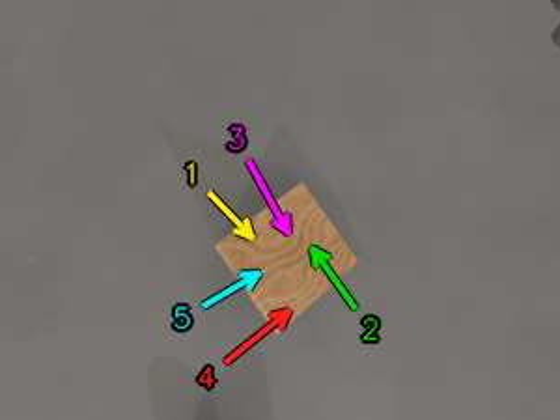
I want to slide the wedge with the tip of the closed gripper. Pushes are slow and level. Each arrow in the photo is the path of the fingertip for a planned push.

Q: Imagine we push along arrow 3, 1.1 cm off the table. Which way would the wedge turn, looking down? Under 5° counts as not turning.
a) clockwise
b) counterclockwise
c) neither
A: a
